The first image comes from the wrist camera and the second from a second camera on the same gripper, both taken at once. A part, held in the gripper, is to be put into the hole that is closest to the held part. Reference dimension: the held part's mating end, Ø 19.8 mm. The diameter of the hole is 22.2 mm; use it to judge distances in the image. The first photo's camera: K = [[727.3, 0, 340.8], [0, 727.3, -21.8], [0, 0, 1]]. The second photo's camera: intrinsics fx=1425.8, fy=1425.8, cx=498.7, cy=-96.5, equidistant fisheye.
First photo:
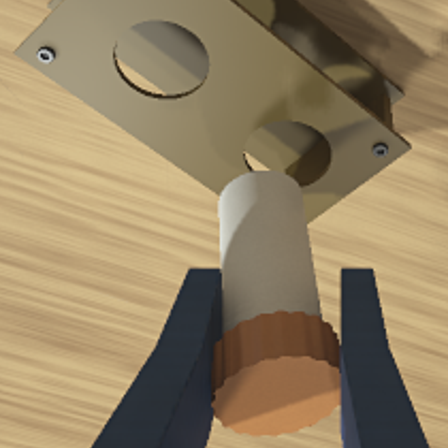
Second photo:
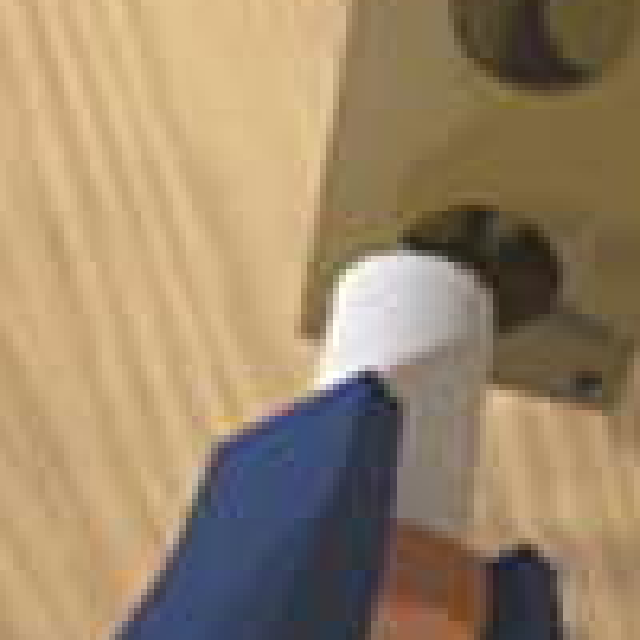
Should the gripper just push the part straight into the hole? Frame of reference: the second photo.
Not yet. Tilt the part's tail end 5.5 degrees left and 8.3 degrees to the near side, pivoting on its tip. Move the part 6.8 mm right and 1.5 mm to the far side. Then guide it straight in.
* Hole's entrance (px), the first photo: (287, 155)
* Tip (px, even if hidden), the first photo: (260, 197)
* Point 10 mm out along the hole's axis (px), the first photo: (285, 184)
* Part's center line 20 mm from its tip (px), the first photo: (267, 267)
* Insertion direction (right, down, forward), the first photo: [0.00, -0.47, 0.88]
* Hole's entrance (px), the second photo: (478, 272)
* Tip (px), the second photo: (415, 301)
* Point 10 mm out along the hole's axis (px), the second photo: (466, 320)
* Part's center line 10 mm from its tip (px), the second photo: (405, 363)
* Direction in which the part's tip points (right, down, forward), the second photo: [0.08, -0.55, 0.83]
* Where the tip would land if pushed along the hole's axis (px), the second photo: (430, 250)
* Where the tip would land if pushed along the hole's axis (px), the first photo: (264, 166)
